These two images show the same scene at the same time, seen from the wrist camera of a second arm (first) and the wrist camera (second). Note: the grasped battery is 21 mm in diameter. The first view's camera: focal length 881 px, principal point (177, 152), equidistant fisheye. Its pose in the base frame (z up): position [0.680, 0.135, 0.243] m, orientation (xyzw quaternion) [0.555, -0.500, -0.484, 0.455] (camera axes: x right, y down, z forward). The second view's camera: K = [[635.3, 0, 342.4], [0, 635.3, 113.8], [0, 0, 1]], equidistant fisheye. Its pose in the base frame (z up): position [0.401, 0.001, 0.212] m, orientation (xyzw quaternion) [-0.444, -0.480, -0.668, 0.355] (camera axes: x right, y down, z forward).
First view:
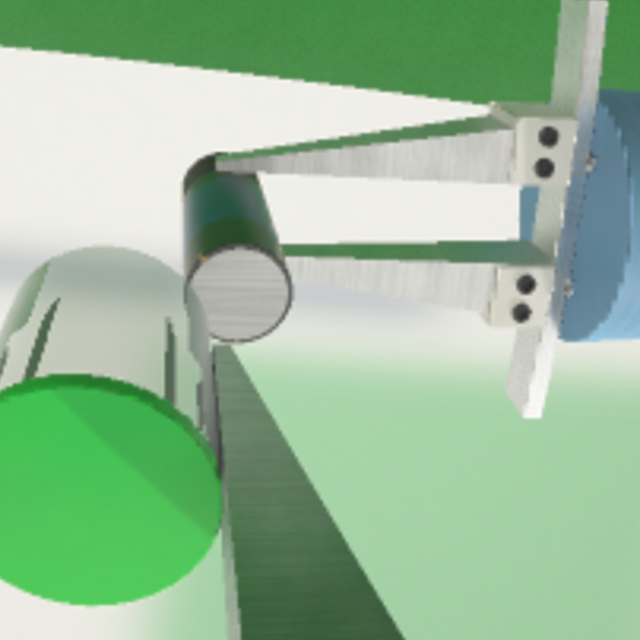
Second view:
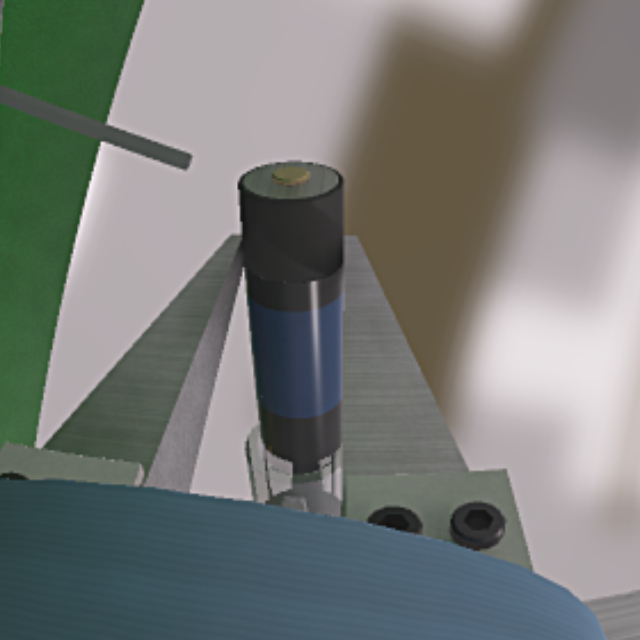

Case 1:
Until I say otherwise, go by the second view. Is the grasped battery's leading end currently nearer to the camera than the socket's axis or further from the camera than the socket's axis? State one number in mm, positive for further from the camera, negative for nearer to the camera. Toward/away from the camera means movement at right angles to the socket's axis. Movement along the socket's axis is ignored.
-23
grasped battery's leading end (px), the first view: (238, 295)
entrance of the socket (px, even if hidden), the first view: (107, 340)
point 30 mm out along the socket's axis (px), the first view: (119, 270)
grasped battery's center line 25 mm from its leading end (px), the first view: (231, 249)
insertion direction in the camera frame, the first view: [0.00, 0.25, -0.97]
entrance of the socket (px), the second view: (298, 444)
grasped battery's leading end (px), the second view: (302, 434)
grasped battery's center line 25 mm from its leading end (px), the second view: (298, 359)
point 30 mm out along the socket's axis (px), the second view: (294, 372)
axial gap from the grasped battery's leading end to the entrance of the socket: 28 mm
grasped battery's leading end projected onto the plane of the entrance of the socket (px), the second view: (306, 501)
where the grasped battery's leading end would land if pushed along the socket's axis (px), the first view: (249, 365)
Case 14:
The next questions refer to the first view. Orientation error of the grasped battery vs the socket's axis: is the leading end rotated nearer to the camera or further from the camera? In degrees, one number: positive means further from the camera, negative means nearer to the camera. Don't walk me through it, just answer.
0.0
